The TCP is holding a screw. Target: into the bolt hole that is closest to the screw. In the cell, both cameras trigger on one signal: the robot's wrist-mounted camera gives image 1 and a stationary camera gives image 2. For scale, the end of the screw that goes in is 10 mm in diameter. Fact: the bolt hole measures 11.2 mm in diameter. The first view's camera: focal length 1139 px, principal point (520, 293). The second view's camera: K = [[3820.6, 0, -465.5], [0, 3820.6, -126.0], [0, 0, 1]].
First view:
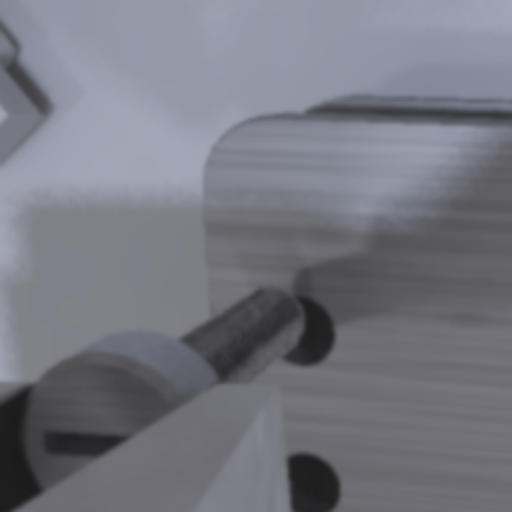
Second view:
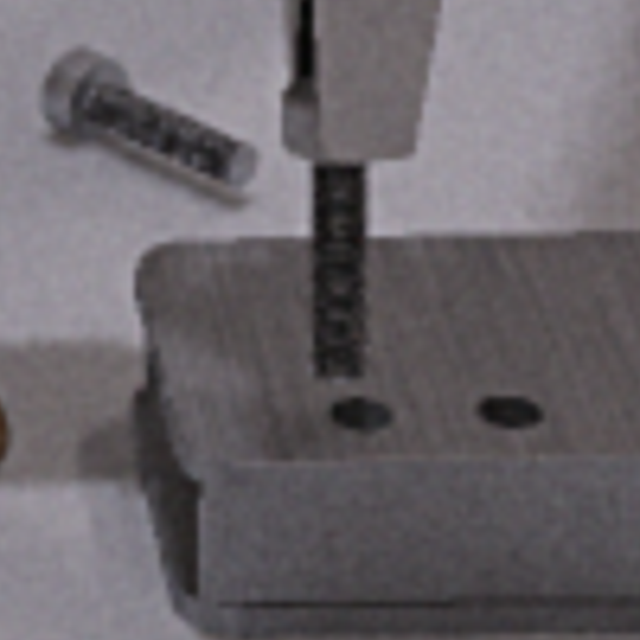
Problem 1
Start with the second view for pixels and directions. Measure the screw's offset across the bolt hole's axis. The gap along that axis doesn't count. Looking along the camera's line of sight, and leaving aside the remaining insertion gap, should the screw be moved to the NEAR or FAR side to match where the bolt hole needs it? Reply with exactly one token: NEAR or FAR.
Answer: FAR

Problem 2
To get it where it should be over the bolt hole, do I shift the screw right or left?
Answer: right

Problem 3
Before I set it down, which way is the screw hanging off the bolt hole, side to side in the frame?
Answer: Left

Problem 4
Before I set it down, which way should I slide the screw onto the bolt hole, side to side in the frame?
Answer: Right

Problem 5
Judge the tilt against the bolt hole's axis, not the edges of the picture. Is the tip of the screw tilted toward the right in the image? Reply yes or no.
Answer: yes

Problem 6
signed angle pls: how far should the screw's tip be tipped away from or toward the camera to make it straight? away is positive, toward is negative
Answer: +5°
